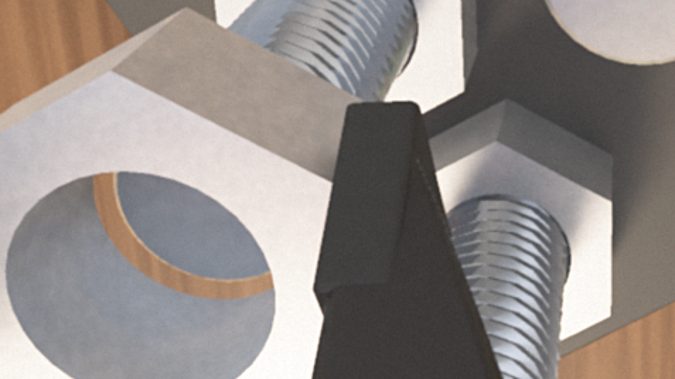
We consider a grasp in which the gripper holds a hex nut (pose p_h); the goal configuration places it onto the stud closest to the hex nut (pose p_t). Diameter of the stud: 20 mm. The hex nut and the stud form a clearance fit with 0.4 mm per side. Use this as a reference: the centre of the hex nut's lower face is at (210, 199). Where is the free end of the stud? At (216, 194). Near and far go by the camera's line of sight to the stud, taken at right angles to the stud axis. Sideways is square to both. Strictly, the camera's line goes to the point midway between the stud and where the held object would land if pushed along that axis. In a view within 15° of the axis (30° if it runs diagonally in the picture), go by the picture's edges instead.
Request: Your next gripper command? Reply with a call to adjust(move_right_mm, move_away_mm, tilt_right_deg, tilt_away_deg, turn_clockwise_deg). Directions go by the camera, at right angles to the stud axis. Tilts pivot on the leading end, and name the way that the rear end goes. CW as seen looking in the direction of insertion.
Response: adjust(0.2, 0.0, 0, 0, 0)
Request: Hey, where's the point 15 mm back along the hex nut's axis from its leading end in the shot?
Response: (151, 279)
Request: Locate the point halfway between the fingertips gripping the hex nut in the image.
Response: (172, 182)
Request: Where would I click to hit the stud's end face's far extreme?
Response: (166, 262)
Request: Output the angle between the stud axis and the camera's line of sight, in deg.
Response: 30.7 deg
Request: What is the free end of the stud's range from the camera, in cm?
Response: 12.2 cm
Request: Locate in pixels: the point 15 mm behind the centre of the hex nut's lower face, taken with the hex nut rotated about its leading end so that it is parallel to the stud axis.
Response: (151, 280)
